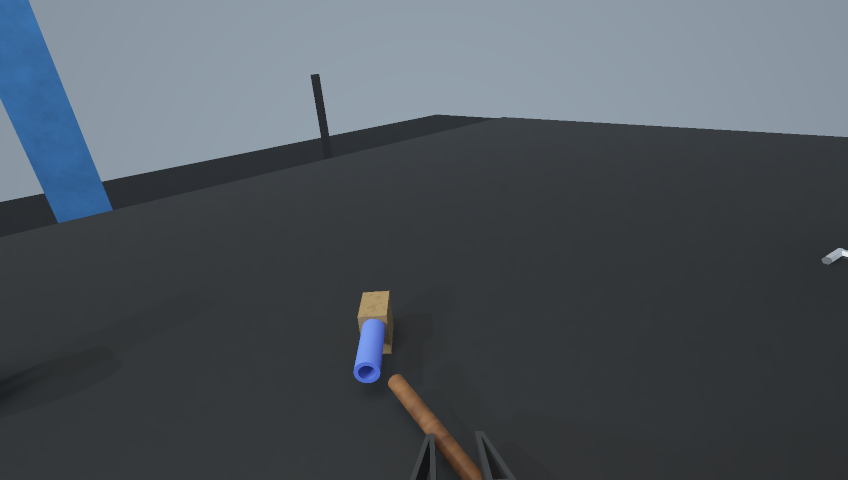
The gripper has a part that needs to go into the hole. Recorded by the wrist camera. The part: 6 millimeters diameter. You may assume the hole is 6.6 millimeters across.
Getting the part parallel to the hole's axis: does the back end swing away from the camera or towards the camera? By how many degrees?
Towards, 1°
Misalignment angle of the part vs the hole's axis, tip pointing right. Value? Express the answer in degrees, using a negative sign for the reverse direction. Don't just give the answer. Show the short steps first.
Tip at [394, 379]
30 mm back along its center line: [443, 440]
If it were straight, that would be at [389, 449]
The difference has a component of 54.1 px right
At about 3.2 px/mm, that's 54.1 / 3.2 = 16.9 mm
Its back end leans asin(16.9 / 30) = 34° that way, so its tip points left
Answer: -34
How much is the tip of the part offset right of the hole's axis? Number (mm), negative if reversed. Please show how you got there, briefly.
Tip at [394, 379], hole at [366, 372]
Gap along the axis ≈ 2.4 mm
Pushed straight in, it lands at [394, 375]
Its miss has a component of 27.5 px right
Scale that way ≈ 2.68 px/mm
Offset = 27.5 / 2.68 = 10.3 mm
Answer: 10.3
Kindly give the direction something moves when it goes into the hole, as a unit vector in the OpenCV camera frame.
[-0.02, -0.41, 0.91]
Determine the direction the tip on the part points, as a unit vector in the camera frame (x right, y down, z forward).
[-0.57, -0.41, 0.71]
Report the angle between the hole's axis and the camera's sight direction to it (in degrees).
42°
